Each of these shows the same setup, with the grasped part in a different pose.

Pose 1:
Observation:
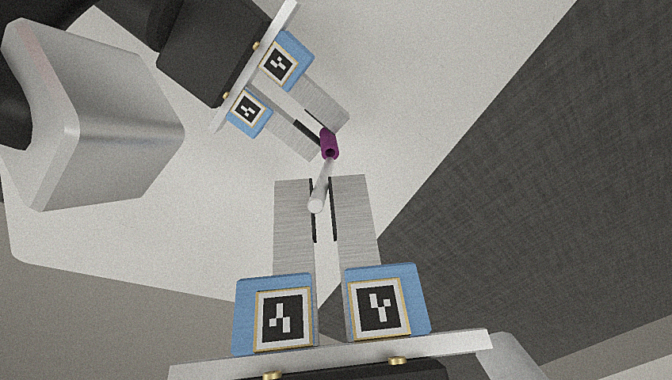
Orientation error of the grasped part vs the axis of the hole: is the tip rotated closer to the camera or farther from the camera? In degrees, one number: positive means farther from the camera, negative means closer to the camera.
18
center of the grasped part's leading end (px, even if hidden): [329, 161]
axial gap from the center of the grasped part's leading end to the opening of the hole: 6.6 mm

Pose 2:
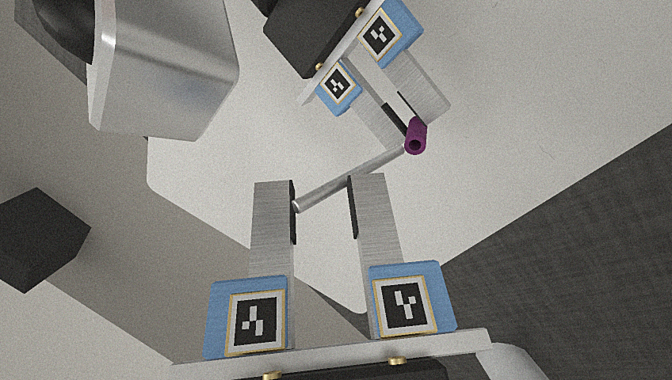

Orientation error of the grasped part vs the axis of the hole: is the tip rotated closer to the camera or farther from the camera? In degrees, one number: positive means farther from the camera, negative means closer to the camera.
-1
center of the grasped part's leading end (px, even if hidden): [400, 149]
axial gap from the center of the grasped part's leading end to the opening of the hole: 1.5 mm

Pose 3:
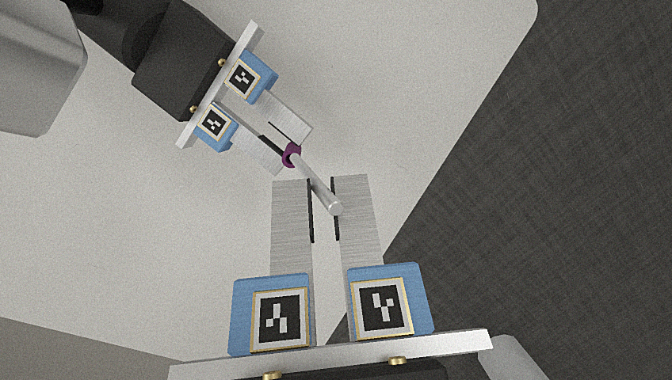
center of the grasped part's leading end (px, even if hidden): [294, 157]
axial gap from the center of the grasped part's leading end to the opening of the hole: 6.6 mm

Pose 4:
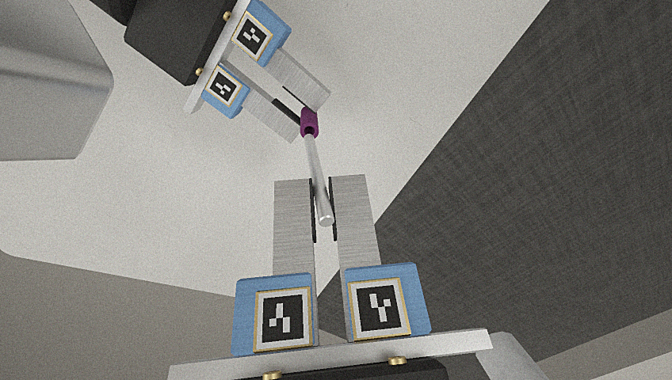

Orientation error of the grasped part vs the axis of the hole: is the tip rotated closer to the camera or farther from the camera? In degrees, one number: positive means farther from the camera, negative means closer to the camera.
-1
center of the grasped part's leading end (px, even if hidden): [308, 138]
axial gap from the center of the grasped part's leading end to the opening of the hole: 6.1 mm
